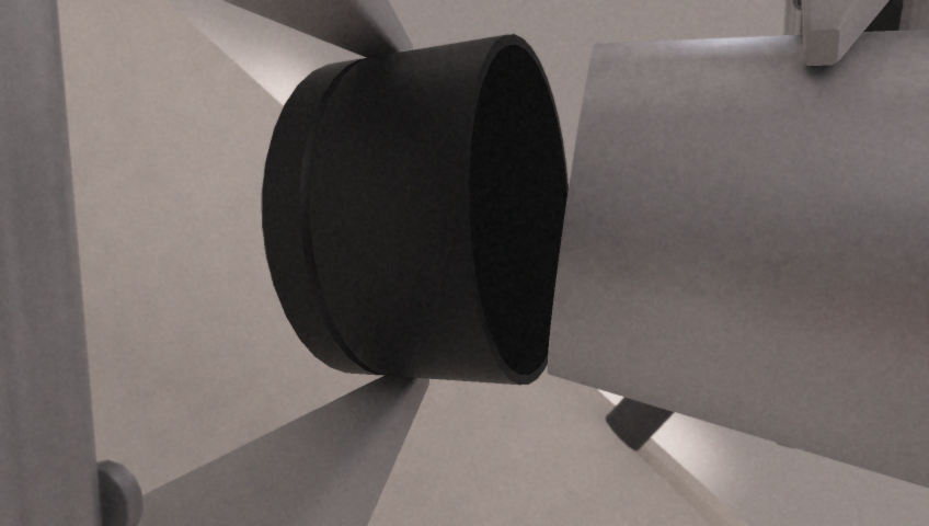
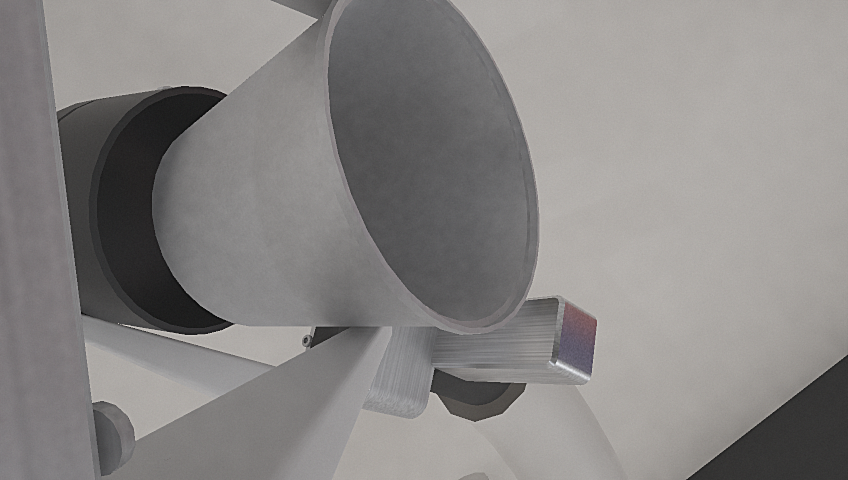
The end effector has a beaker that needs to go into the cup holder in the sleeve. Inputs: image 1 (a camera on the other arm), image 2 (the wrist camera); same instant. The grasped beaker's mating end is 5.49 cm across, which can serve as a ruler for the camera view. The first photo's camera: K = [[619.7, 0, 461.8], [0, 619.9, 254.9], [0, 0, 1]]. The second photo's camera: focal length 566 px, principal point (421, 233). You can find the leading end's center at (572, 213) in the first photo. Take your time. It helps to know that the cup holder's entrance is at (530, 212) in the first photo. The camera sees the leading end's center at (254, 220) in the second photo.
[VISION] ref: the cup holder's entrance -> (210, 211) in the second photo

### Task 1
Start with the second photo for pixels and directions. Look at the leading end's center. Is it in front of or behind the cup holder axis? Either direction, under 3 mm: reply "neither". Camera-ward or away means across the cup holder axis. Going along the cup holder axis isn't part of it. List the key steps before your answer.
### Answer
The second photo: leading end at (254, 220), cup holder at (210, 211)
The first photo: leading end at (572, 213), cup holder at (530, 212)
Let g be the gap along the axis, d the offset away from the second photo's camera, and s the offset downward in the second photo
s ≈ 2.1 mm
In the second photo it looks 10.6 mm out along the axis: 0.65 g + 0.76 d - 0.01 s = 10.6
In the first photo it looks 7.1 mm out along the axis: 0.96 g - 0.26 d - 0.11 s = 7.1
Solving: g = 9.3 mm, d = 6.0 mm
So: Behind
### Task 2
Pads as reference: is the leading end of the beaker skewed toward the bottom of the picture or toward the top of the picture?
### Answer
Down
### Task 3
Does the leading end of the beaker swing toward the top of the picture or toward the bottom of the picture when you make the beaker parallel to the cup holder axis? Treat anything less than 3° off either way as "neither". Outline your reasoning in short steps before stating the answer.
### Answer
Leading end at (254, 220)
50 mm back along its center line: (405, 167)
If it were straight, that would be at (423, 223)
The difference has a component of 54.8 px toward the top of the picture
At about 4.71 px/mm, that's 54.8 / 4.71 = 11.6 mm
Its rear end leans asin(11.6 / 50) = 13° that way, so its leading end points toward the bottom of the picture
So: Up
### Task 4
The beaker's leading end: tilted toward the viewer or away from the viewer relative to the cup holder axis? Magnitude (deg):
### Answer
6° away
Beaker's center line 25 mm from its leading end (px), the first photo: (727, 232)
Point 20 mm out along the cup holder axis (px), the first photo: (641, 207)
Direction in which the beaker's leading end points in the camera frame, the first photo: [-0.97, -0.14, 0.20]
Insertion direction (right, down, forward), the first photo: [-0.92, 0.02, 0.39]
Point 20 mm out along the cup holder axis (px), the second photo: (268, 212)
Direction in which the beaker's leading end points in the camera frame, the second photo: [-0.80, 0.21, 0.57]
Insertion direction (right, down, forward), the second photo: [-0.87, -0.02, 0.49]
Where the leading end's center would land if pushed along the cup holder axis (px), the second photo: (229, 219)
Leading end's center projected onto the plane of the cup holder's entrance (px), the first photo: (520, 215)
